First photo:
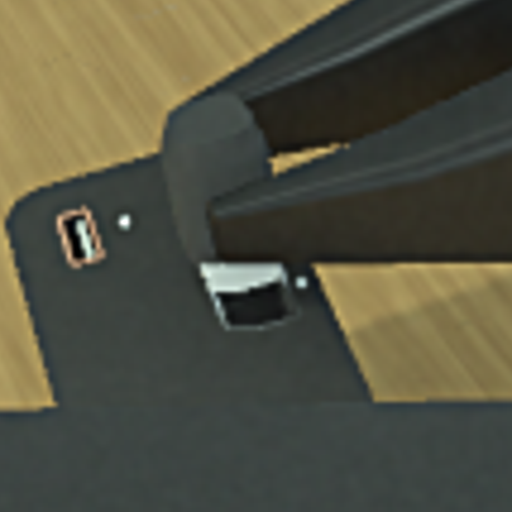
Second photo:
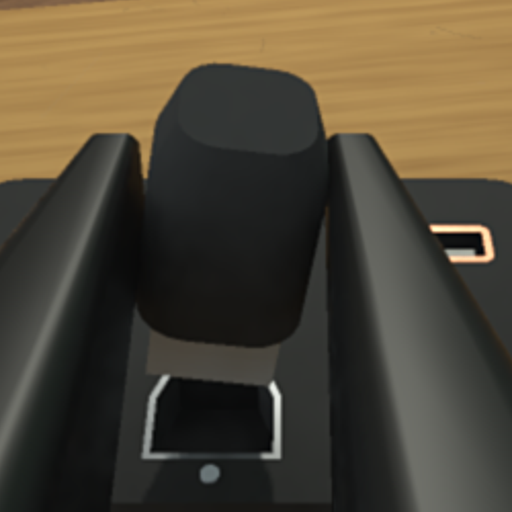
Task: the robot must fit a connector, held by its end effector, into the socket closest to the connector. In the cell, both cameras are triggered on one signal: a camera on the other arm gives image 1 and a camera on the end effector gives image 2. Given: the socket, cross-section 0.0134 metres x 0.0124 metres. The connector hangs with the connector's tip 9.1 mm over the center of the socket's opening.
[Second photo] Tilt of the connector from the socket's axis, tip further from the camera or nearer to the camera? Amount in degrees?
further, 1.3 degrees
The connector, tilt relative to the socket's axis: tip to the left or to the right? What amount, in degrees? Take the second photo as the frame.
left, 8.5 degrees
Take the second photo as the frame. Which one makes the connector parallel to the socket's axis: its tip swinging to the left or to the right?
right
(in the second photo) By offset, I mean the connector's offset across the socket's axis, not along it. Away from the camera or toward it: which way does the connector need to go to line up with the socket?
toward
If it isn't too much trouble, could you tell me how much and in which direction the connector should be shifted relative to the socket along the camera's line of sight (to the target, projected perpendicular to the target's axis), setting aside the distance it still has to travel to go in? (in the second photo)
2.1 mm toward the camera
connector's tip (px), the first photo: [237, 267]
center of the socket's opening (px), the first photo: [254, 298]
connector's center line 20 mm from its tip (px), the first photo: [219, 176]
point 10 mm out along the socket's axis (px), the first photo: [247, 260]
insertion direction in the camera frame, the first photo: [0.04, 0.67, 0.74]
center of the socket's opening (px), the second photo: [214, 407]
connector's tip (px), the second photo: [211, 337]
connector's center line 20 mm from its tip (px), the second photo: [233, 201]
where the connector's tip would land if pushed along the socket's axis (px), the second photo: [215, 392]
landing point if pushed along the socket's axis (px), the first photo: [243, 301]
